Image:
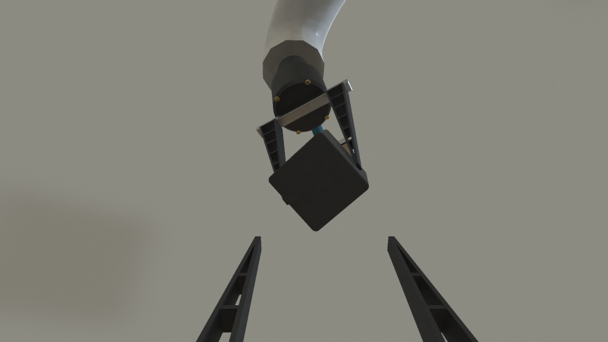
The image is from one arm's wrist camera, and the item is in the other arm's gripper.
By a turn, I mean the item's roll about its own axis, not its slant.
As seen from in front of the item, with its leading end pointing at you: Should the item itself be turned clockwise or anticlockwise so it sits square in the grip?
Clockwise
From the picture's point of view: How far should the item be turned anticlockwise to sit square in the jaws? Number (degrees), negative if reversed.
-15
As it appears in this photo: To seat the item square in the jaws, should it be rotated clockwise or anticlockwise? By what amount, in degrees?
Clockwise, 15 deg
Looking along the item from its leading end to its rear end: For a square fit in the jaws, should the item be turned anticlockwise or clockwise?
Clockwise
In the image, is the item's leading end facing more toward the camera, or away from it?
Toward
